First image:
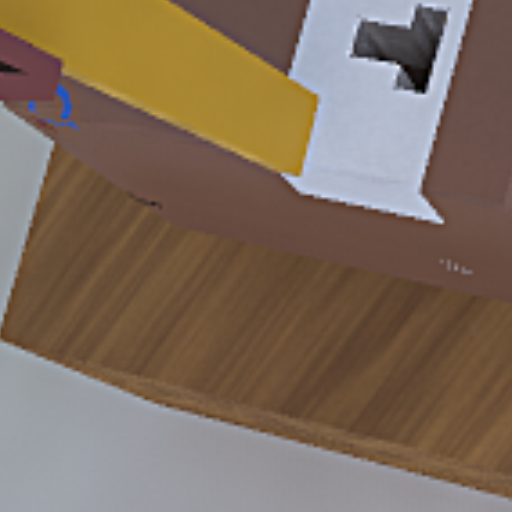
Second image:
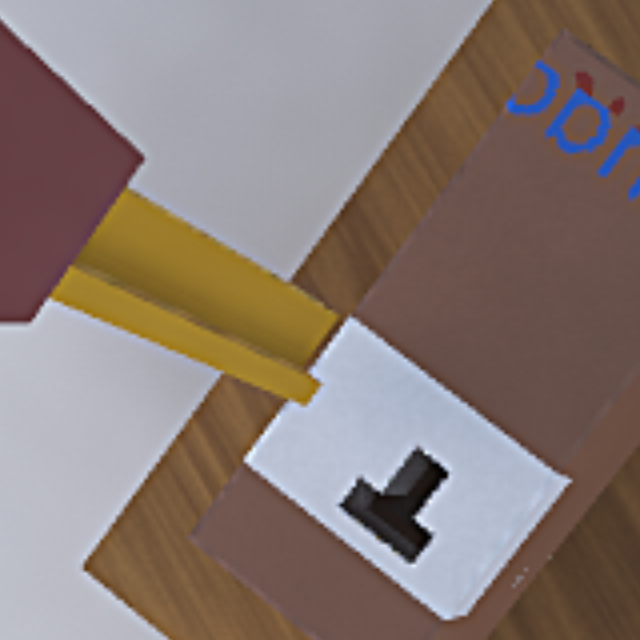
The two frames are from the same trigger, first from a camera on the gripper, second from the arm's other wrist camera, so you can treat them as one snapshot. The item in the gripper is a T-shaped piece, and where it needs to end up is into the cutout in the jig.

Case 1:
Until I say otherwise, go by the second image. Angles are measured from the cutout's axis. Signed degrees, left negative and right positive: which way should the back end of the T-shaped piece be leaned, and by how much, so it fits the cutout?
+6°
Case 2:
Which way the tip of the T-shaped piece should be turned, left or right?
It should be turned to the left.
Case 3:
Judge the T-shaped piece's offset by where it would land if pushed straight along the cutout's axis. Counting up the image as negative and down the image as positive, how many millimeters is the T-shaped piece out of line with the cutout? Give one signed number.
-12.6 mm
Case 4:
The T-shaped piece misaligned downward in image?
No
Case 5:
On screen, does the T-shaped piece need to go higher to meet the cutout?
No
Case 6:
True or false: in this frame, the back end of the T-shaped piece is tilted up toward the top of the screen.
True
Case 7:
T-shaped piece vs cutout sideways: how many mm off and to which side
7.0 mm, left
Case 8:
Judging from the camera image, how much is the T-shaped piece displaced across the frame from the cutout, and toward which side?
7.0 mm toward the left
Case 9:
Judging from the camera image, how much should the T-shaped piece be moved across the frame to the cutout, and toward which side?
7.0 mm toward the right
